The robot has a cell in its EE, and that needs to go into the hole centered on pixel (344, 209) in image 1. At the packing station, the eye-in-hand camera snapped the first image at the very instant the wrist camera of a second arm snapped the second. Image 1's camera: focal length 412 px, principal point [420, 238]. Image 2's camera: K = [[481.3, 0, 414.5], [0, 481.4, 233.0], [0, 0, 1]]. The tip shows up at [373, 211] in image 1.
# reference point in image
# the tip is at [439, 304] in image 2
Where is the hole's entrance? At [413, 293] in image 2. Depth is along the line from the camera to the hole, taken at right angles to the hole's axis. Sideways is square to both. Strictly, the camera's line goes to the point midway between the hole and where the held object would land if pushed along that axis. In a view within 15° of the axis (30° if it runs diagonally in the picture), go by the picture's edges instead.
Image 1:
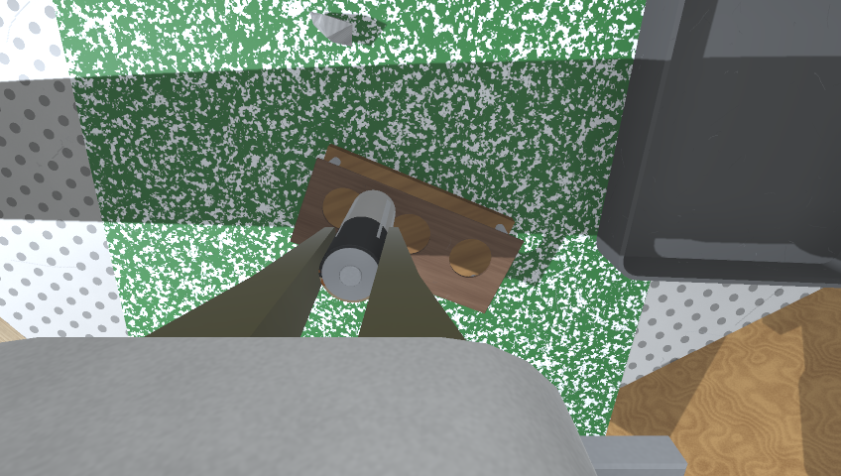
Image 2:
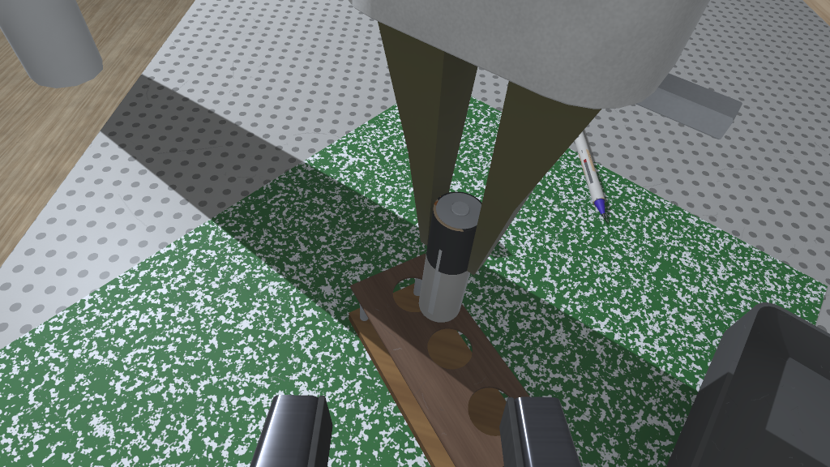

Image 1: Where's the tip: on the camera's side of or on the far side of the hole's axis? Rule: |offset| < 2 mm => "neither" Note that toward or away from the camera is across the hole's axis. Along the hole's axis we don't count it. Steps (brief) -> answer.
Image 1: tip at [373, 211], hole at [344, 209]
Image 2: tip at [439, 304], hole at [413, 293]
Let g be the gap along the axis, d the offset away from image 1's camera, and s the offset to the right in image 1
s ≈ 13.2 mm
In image 1 it looks -6.6 mm out along the axis: 0.34 g + 0.94 d - 0.09 s = -6.6
In image 2 it looks -3.4 mm out along the axis: 0.54 g - 0.45 d - 0.71 s = -3.4
Solving: g = 4.8 mm, d = -7.5 mm
Final answer: Camera's side
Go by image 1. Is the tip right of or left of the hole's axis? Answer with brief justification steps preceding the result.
Tip at [373, 211], hole at [344, 209]
Gap along the axis ≈ 4.6 mm
Pushed straight in, it lands at [374, 208]
Its miss has a component of 27.0 px right
Scale that way ≈ 2.05 px/mm
Offset = 27.0 / 2.05 = 13.2 mm
Final answer: Right
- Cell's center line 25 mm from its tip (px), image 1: [367, 228]
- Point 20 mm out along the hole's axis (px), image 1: [336, 222]
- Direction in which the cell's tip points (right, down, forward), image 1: [0.00, -0.36, 0.93]
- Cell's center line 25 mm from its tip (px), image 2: [445, 275]
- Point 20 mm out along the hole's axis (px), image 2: [417, 271]
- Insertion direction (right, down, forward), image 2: [-0.08, 0.64, 0.77]
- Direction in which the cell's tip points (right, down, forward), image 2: [-0.08, 0.64, 0.77]
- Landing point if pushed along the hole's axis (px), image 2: [438, 309]
